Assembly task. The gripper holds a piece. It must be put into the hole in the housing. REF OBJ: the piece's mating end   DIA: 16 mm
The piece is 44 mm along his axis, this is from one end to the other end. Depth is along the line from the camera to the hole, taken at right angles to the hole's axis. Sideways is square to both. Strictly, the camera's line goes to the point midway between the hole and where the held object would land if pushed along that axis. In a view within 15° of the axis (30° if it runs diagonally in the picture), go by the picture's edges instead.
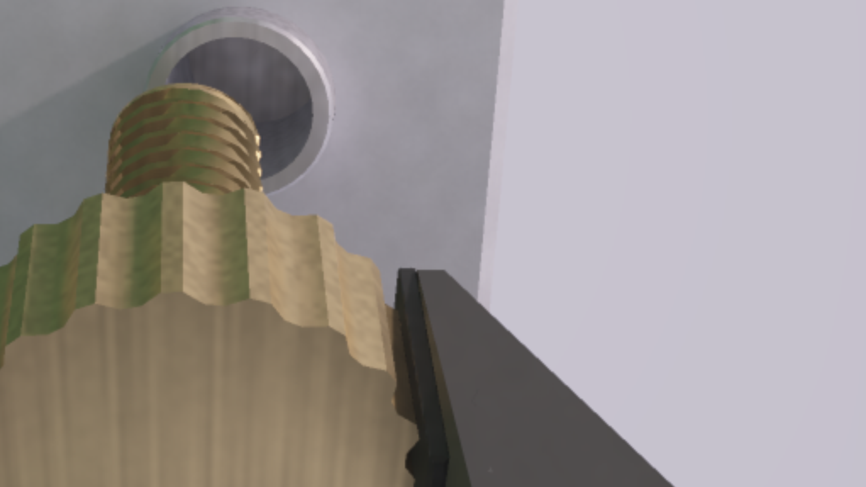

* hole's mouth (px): (236, 111)
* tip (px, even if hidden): (183, 141)
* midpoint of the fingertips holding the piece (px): (183, 319)
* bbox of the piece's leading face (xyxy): [114, 84, 252, 194]
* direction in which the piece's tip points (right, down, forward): [0.00, -0.59, 0.81]
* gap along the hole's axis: 9.7 mm
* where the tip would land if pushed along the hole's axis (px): (196, 112)

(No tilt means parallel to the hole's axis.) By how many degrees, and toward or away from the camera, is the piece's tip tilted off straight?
14 degrees, toward the camera.

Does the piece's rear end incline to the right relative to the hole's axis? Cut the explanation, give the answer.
yes

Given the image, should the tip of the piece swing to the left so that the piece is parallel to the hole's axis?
no

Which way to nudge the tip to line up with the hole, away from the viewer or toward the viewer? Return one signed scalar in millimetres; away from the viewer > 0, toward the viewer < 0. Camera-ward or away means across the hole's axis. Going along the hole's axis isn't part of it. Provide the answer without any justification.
-2.0

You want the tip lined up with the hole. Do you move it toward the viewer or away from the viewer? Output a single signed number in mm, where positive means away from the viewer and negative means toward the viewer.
-2.0
